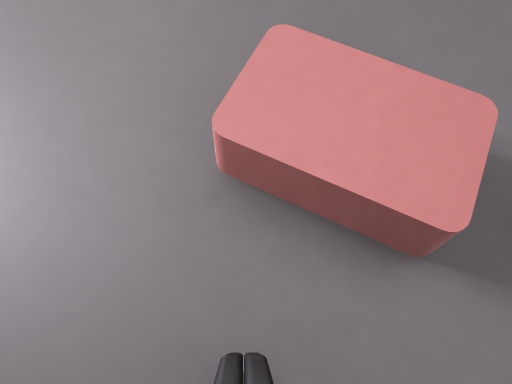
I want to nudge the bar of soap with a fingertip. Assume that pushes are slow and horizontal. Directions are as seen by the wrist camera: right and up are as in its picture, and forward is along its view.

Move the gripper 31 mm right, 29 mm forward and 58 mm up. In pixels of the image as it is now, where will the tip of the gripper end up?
[333, 166]

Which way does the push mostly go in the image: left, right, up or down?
up

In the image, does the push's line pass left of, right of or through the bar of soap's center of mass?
Through it

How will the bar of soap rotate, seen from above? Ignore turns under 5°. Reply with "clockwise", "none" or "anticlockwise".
none
